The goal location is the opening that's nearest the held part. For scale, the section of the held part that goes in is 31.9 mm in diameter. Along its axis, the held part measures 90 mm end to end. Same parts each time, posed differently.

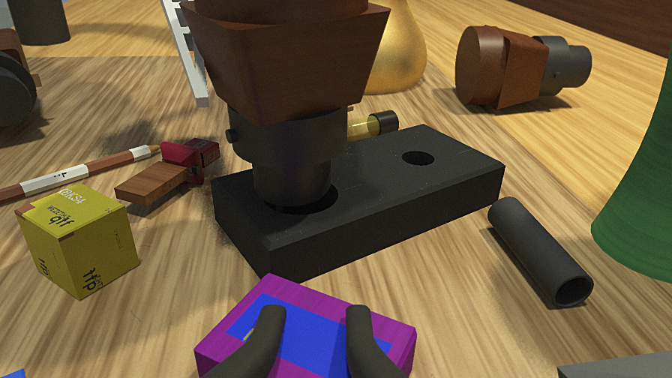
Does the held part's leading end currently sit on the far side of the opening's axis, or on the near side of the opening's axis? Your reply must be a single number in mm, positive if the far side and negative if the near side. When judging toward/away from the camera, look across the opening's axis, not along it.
-1

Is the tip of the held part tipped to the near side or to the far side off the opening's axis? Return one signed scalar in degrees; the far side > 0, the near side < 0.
1
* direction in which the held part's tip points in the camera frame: [-0.01, 0.85, 0.53]
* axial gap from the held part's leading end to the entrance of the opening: 4 mm

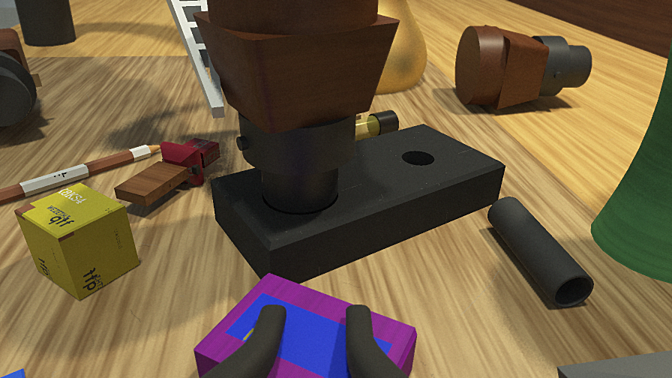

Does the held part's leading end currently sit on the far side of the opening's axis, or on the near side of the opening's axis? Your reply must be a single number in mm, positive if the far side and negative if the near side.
0

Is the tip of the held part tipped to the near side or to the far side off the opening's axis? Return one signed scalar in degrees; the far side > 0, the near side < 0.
0
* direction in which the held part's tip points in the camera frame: [-0.01, 0.86, 0.51]
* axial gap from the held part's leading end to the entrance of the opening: 0 mm

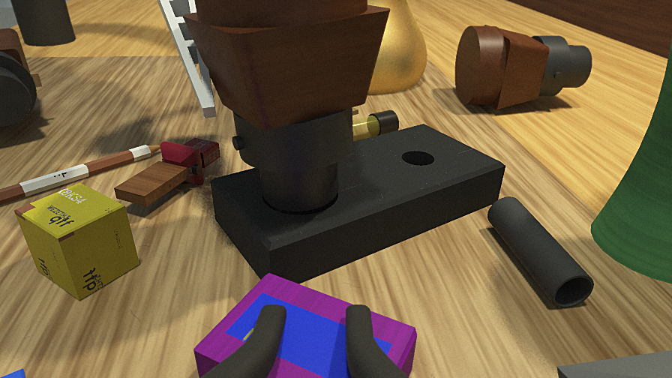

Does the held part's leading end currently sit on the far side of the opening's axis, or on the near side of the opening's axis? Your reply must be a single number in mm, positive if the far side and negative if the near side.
-2

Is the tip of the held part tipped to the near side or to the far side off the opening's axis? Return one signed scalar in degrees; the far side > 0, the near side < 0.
-2
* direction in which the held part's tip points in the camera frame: [0.04, 0.87, 0.49]
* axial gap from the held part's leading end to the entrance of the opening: 2 mm
